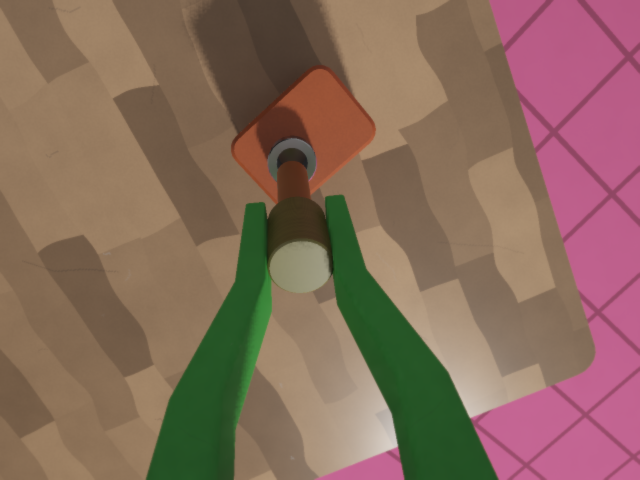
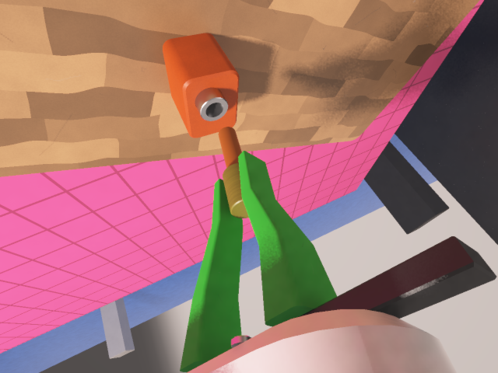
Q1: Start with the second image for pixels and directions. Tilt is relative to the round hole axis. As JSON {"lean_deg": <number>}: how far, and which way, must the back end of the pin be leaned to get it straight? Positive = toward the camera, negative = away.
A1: {"lean_deg": -11.9}

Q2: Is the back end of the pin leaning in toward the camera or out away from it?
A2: toward

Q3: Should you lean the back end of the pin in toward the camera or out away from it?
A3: away

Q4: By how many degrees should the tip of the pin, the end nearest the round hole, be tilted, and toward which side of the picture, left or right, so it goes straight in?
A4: 8.8° to the left
